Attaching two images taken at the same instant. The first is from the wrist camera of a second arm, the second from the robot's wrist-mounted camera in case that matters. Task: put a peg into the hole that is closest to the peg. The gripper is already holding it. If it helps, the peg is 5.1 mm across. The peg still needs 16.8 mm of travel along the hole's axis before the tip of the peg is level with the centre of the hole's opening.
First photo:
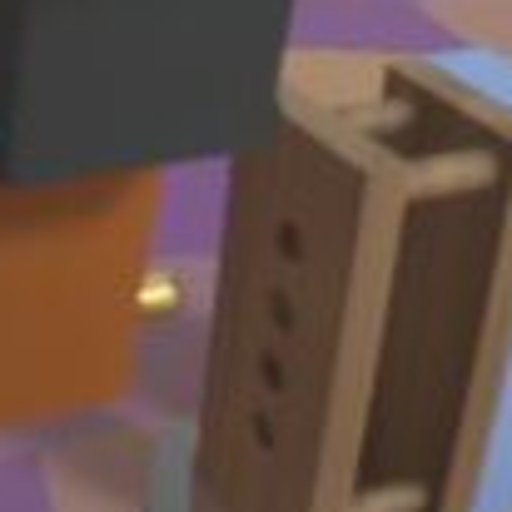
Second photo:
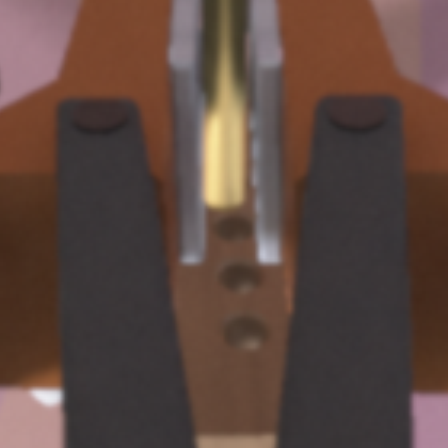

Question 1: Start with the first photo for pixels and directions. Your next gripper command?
Shift the peg 2.8 mm toward the top of the picture and 0.9 mm further from the camera. Then push it straight in.
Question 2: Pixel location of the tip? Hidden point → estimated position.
x=179, y=290
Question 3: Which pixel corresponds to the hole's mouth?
x=287, y=245
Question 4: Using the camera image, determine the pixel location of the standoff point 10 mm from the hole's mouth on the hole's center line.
x=219, y=259
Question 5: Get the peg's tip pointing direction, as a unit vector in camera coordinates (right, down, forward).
[0.87, -0.10, 0.48]
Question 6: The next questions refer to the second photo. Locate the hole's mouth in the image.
x=245, y=329
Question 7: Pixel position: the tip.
x=223, y=207
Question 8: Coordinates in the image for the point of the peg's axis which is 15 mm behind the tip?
x=224, y=98
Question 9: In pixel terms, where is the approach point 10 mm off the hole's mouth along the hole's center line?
x=245, y=263
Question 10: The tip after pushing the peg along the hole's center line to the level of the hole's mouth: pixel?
x=225, y=319
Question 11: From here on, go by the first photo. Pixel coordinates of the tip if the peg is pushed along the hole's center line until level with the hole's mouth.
x=296, y=266
